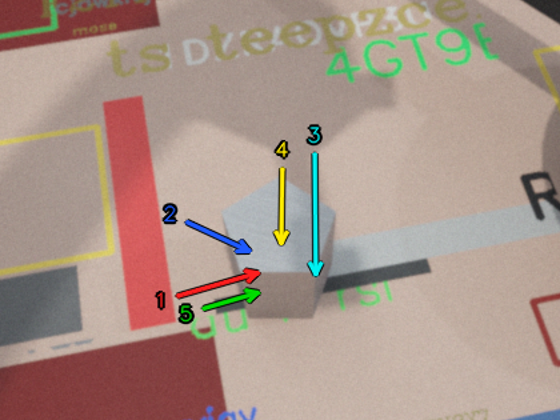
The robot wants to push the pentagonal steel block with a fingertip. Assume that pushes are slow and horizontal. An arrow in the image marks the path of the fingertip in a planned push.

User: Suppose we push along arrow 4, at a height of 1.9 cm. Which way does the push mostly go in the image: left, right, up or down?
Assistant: down

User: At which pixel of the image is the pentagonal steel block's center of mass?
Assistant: (280, 255)

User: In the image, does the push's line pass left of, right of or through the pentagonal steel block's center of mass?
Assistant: Through it

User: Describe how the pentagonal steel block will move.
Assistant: It slides along with almost no turn.
